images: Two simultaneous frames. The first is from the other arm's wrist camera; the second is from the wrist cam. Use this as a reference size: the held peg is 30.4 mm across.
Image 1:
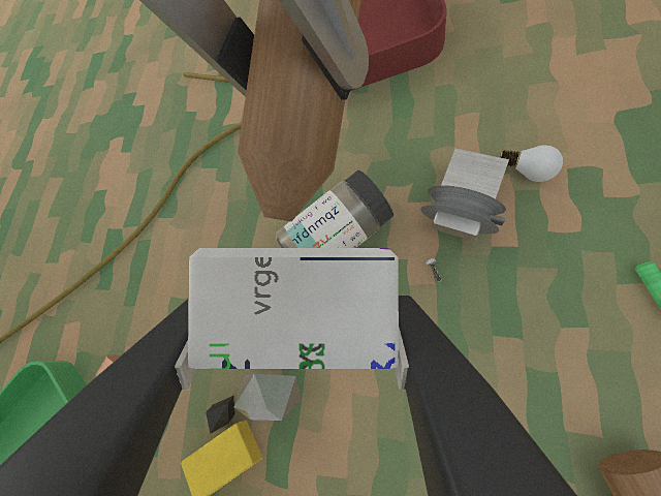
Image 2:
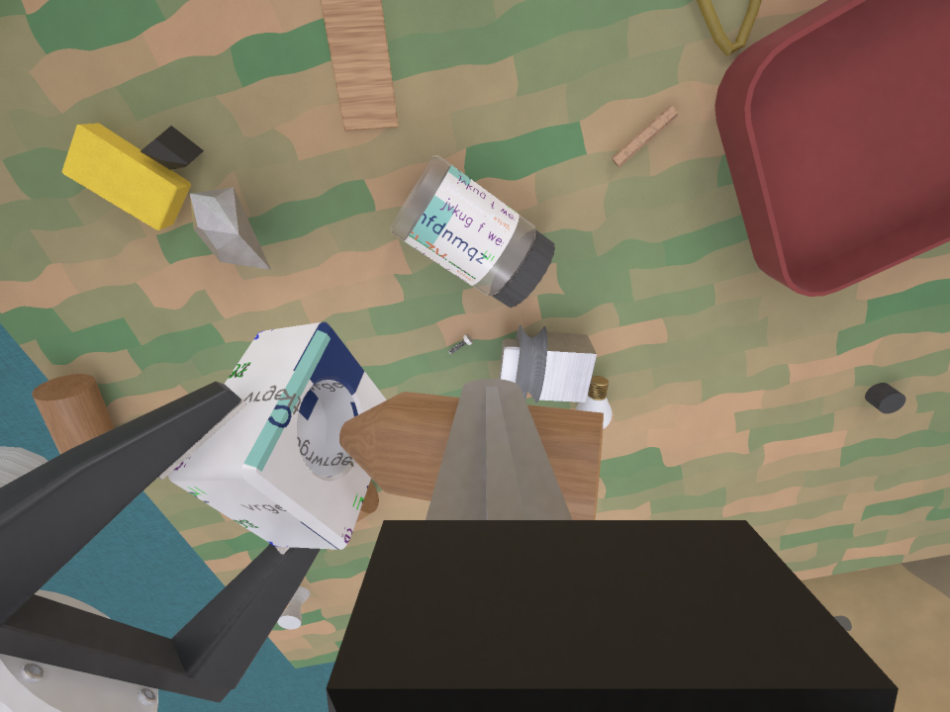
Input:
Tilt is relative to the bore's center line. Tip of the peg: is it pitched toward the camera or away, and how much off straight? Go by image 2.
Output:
Toward, 4.5°
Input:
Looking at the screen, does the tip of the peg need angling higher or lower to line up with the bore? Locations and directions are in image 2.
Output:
Lower
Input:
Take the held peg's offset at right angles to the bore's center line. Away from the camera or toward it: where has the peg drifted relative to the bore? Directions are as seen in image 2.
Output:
Toward it
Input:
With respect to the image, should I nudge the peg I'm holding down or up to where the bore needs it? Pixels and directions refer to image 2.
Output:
up
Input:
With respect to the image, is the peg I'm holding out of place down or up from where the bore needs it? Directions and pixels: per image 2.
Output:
down
